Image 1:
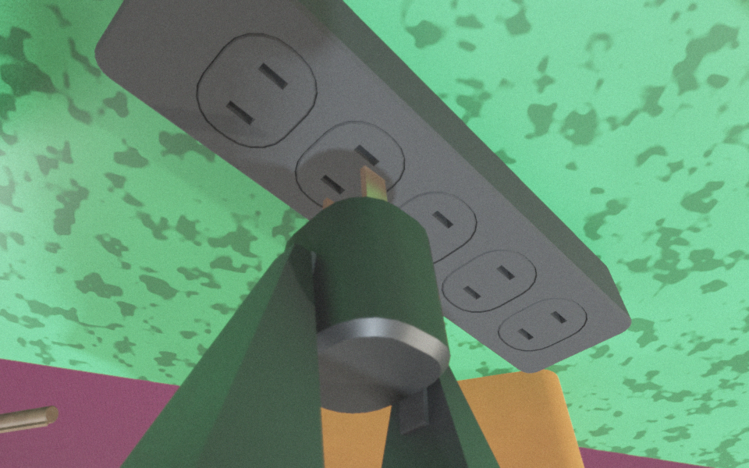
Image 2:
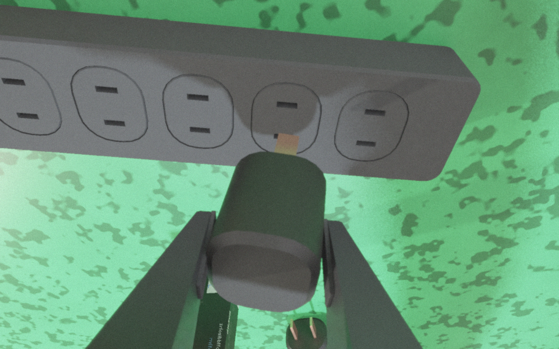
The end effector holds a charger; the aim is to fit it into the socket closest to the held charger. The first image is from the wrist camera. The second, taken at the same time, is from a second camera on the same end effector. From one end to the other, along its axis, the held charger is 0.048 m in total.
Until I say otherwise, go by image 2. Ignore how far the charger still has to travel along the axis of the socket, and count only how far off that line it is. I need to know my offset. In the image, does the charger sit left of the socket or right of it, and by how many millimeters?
Right of it, 0.6 mm
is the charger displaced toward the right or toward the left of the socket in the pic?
toward the right
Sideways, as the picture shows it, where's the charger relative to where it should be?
Too far right
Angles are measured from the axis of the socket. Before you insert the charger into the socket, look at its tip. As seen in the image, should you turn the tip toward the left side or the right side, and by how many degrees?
The left side, 7 degrees
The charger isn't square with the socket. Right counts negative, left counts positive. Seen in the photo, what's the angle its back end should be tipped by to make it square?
-7°
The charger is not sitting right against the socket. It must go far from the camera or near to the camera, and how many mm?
Near to the camera, by 3.4 mm.
